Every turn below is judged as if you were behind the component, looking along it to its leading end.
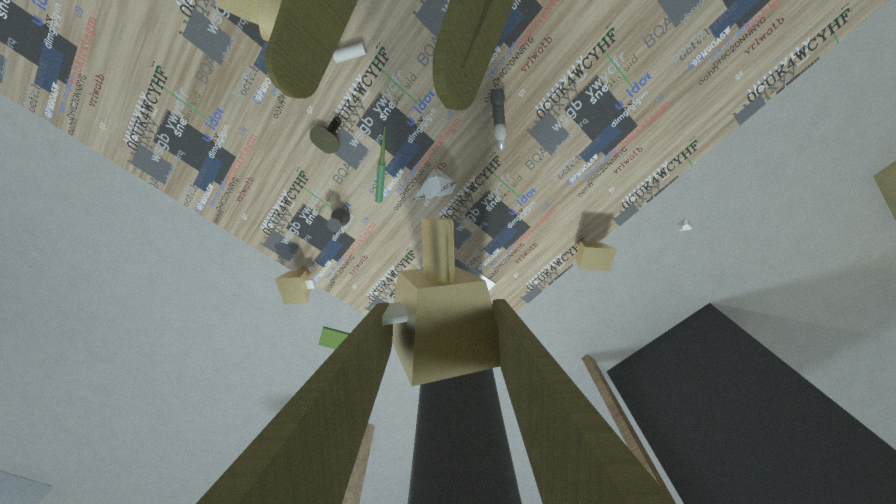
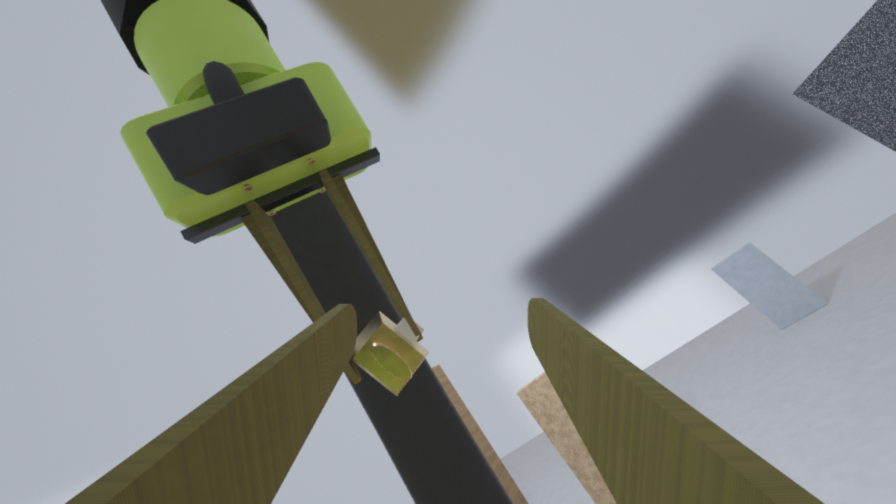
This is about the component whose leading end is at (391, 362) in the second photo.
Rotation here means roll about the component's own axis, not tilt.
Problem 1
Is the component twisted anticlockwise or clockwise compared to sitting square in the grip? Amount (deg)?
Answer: 20 degrees clockwise
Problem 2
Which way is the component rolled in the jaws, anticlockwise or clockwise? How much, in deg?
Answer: 20 degrees clockwise
